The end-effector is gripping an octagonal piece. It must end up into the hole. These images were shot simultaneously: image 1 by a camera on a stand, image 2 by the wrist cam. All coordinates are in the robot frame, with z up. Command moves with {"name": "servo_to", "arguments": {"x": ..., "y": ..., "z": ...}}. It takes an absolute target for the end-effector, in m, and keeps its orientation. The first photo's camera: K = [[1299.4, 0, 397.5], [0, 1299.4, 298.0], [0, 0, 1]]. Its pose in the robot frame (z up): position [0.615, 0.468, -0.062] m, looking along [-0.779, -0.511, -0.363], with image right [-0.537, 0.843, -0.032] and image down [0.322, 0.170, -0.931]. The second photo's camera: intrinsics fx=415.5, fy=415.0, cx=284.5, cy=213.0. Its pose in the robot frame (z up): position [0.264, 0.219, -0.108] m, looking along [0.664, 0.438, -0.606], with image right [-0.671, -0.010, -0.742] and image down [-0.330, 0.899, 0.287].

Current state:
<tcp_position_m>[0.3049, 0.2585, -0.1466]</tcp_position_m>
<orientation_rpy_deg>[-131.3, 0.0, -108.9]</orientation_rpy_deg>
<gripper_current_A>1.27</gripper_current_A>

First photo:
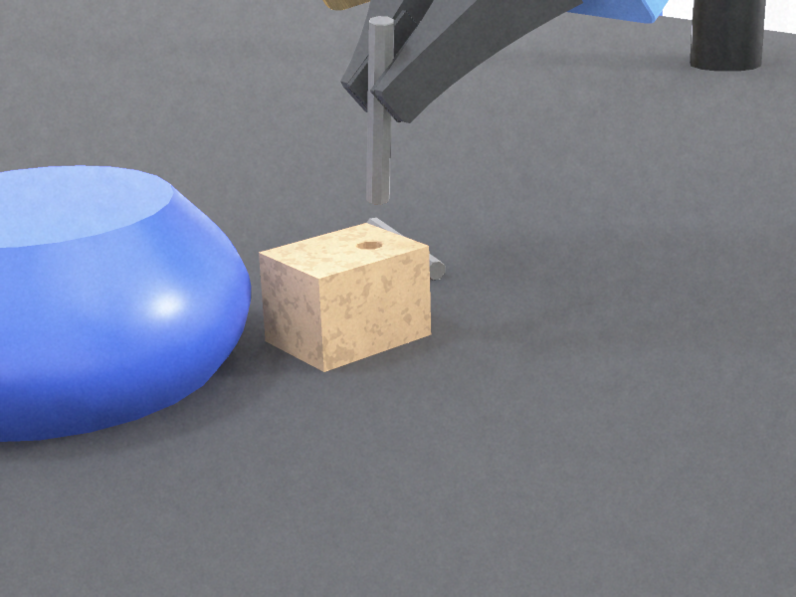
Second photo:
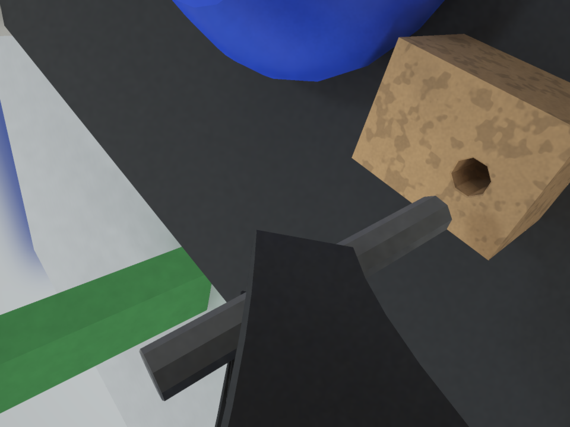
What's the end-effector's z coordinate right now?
-0.1466
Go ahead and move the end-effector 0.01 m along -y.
{"name": "servo_to", "arguments": {"x": 0.3049, "y": 0.2485, "z": -0.1466}}
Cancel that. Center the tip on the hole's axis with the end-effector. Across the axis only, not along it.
{"name": "servo_to", "arguments": {"x": 0.3061, "y": 0.2554, "z": -0.1466}}
